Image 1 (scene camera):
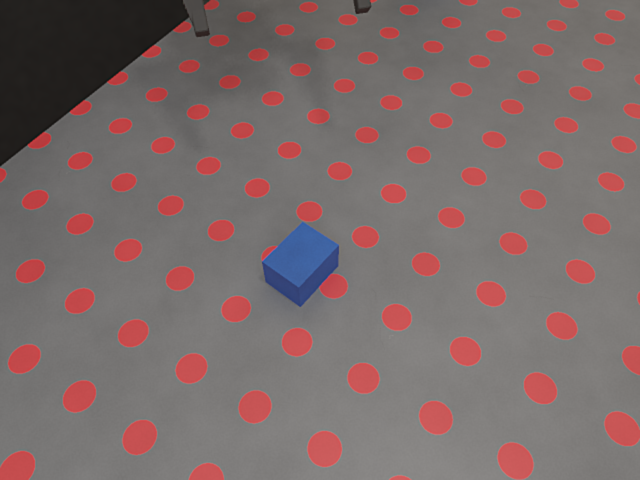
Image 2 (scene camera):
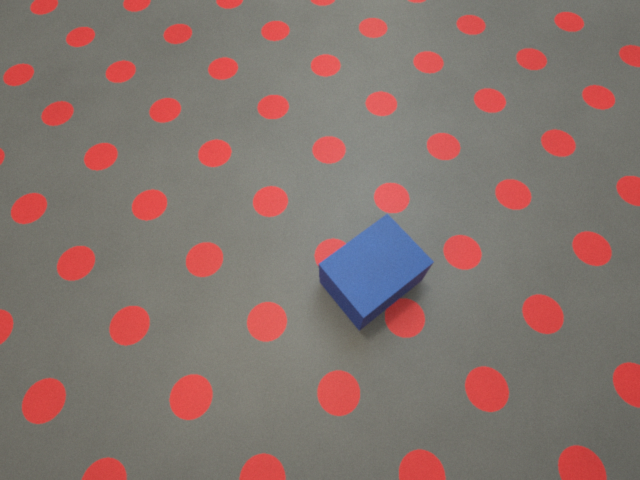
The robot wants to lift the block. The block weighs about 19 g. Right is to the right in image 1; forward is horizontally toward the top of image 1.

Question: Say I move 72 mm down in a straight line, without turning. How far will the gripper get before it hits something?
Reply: All the way
